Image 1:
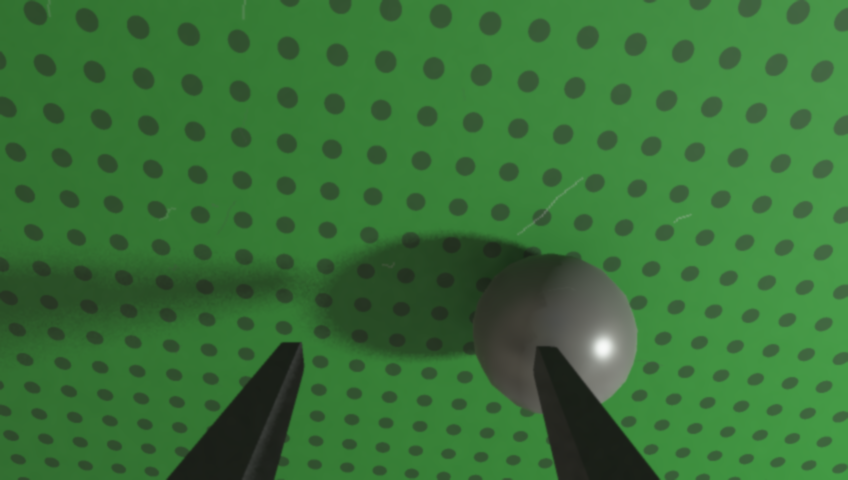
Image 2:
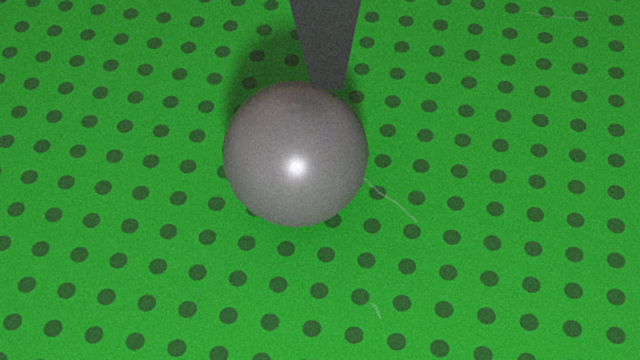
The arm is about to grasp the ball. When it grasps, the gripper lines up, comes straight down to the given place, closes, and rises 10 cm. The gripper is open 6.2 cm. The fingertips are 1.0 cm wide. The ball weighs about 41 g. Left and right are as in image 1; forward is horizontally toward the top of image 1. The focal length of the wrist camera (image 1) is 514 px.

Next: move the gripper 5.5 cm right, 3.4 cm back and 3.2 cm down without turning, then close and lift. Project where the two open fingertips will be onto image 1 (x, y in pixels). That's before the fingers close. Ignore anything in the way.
[487, 372] and [663, 375]

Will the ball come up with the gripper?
No.

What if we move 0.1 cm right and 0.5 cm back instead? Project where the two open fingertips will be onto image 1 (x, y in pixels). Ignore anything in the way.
[308, 367] and [536, 371]
